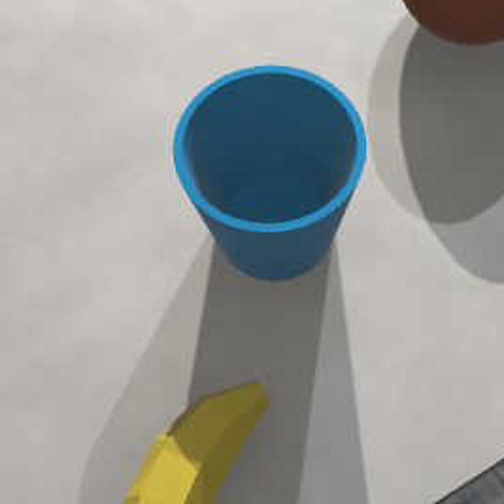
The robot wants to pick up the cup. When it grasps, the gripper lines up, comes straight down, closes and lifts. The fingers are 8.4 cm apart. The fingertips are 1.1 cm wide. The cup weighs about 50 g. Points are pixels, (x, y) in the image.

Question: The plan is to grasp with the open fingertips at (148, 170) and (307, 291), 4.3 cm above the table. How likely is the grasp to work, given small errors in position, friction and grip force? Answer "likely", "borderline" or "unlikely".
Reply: unlikely
